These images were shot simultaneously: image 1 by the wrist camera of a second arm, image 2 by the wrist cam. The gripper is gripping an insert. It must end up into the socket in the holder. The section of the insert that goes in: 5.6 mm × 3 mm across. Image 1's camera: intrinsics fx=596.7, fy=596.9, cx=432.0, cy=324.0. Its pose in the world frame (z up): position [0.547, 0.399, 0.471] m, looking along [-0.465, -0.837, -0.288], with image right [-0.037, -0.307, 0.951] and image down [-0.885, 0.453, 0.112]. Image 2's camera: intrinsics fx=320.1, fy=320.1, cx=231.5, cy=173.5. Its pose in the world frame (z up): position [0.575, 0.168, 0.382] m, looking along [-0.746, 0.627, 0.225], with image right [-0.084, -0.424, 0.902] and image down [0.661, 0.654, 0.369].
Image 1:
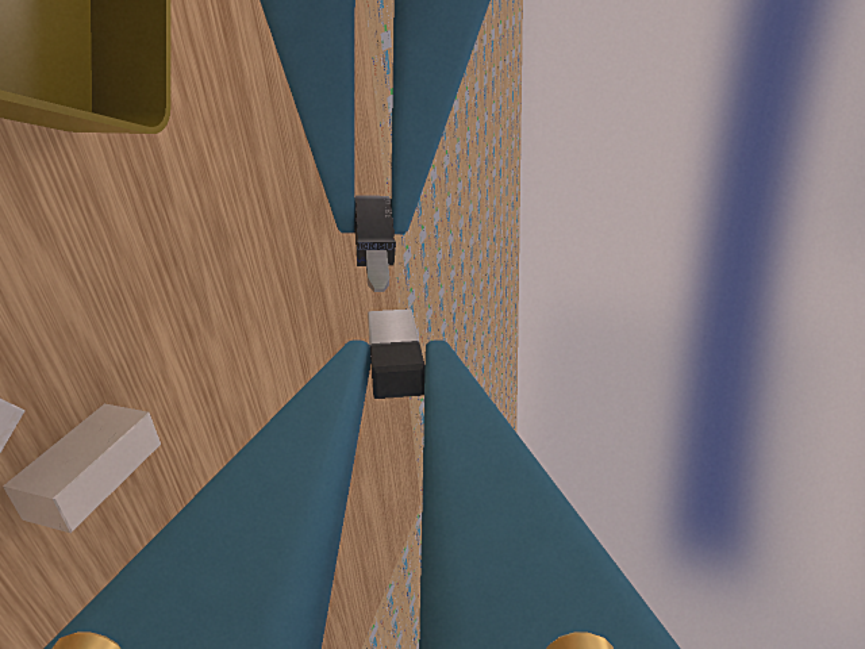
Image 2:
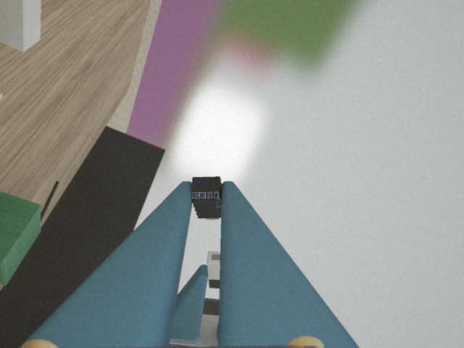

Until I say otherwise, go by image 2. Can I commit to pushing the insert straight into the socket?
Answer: No. Tilt the insert's back end 3° to the right and 22° away from the viewer, pivoting on its tip. Twist it 4° clockwise, as seen from its back end. Move the insert 0.7 mm to the right and 3.1 mm toward the viewer. Then push it straight in.
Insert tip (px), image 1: [379, 290]
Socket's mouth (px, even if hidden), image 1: [390, 323]
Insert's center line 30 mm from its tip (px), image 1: [372, 215]
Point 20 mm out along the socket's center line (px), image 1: [384, 286]
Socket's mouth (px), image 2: [217, 257]
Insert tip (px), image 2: [213, 218]
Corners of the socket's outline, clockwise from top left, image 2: [211, 254], [223, 254], [223, 260], [210, 259]
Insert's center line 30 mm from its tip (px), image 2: [206, 191]
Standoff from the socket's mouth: 24.7 mm
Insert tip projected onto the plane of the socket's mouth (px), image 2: [215, 251]
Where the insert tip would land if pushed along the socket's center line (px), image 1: [385, 336]
